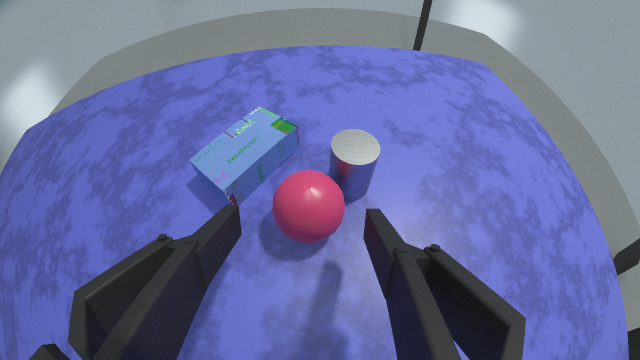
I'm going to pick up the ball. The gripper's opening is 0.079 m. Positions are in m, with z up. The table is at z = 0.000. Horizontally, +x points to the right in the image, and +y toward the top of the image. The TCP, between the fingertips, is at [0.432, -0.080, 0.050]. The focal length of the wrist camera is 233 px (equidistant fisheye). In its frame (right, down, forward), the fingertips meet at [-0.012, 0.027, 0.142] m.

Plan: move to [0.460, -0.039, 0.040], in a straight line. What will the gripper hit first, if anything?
The ball

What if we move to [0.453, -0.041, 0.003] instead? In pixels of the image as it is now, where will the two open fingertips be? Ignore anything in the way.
[285, 204] and [373, 206]

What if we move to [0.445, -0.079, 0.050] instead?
[260, 220] and [384, 222]

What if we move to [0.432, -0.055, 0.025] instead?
[254, 206] and [355, 209]

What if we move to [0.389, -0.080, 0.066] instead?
[173, 205] and [293, 212]

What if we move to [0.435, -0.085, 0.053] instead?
[242, 226] and [371, 230]

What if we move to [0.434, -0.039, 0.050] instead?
[252, 169] and [361, 171]

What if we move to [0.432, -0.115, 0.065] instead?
[222, 267] and [375, 274]
